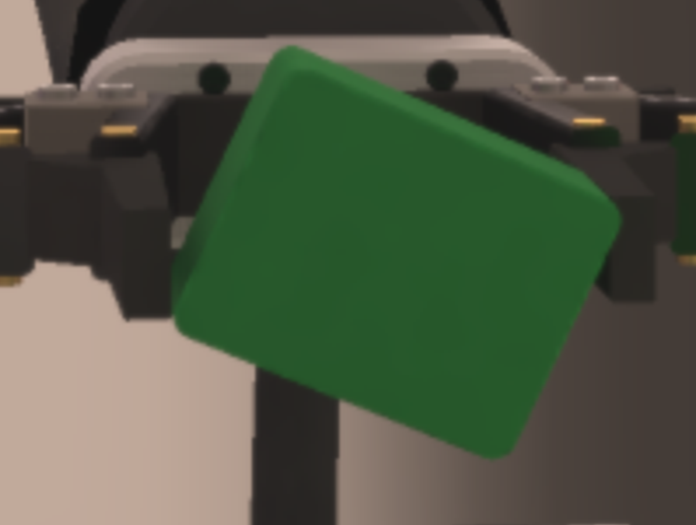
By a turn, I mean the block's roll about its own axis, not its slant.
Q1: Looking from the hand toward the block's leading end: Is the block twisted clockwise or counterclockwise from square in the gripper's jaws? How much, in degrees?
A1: 25° counterclockwise

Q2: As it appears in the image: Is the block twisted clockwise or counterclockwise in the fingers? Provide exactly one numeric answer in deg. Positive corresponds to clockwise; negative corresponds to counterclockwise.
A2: 25
